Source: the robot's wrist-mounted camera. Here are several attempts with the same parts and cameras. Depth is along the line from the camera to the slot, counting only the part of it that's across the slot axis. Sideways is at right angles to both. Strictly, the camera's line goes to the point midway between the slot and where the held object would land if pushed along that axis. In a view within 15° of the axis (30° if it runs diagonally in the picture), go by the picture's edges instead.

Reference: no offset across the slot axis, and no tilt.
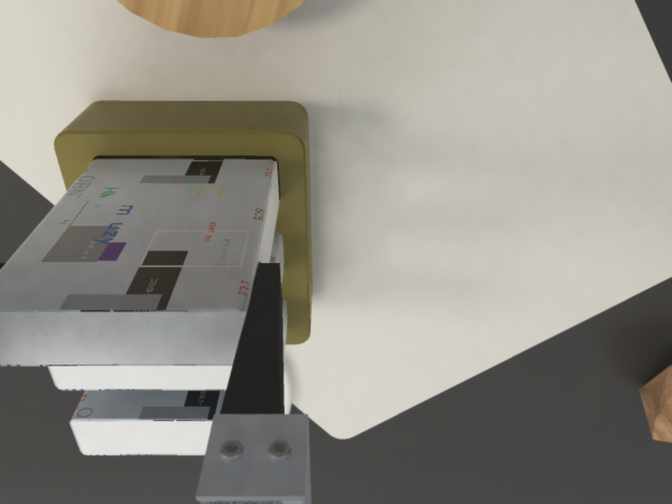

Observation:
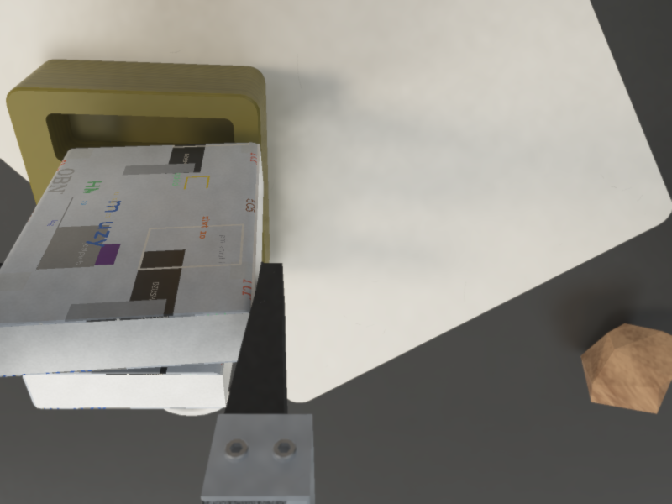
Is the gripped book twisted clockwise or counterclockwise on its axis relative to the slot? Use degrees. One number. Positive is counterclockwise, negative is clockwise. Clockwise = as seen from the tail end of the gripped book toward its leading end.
2
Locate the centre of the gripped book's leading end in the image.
[168, 168]

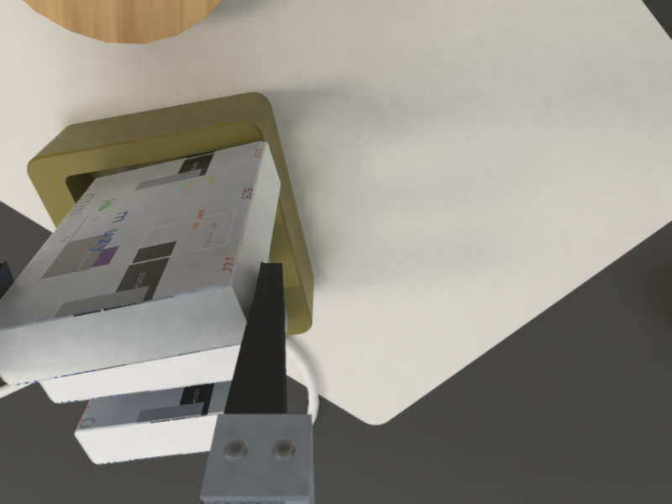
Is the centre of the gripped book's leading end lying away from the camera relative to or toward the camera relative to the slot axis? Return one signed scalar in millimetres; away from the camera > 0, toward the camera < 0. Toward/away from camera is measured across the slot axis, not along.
-10
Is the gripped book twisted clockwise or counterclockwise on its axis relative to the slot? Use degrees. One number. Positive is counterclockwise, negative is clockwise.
3
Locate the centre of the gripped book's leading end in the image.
[186, 182]

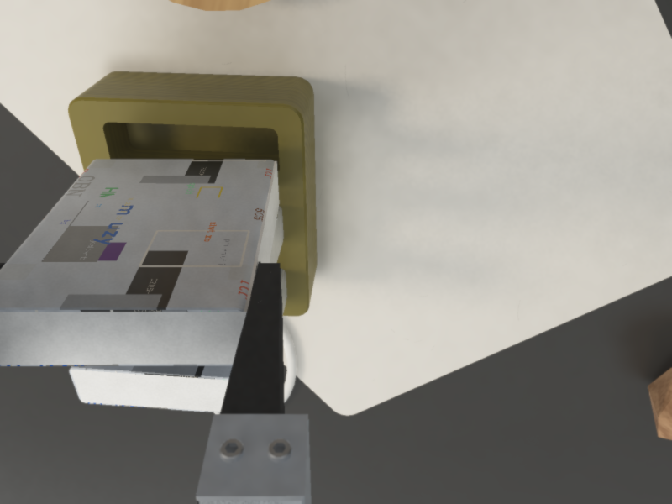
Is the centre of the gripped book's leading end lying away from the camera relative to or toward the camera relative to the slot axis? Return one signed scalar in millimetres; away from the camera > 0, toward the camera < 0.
4
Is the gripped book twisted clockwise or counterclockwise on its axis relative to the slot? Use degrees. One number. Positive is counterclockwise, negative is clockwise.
0
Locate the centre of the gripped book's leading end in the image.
[187, 182]

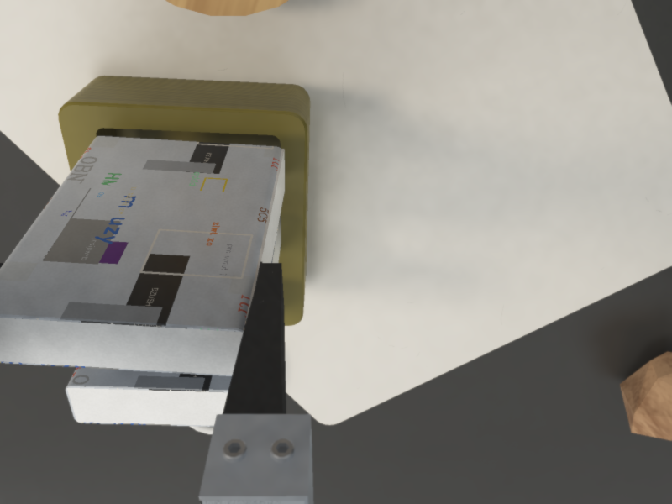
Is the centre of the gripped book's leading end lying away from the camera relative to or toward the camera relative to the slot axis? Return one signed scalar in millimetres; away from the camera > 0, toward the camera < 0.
-3
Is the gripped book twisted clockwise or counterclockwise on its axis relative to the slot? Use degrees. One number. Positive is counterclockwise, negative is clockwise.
0
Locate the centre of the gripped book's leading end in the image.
[191, 163]

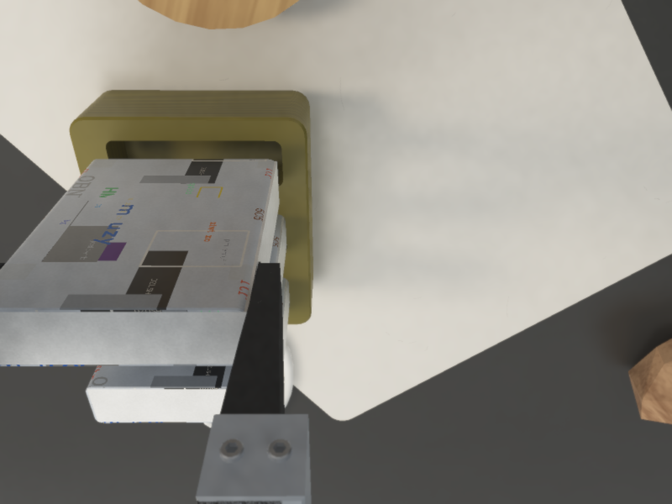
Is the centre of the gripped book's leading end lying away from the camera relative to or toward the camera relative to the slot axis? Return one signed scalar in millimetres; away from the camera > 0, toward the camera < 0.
0
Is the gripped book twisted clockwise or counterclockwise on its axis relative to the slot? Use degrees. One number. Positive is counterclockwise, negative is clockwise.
0
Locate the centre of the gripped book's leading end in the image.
[187, 182]
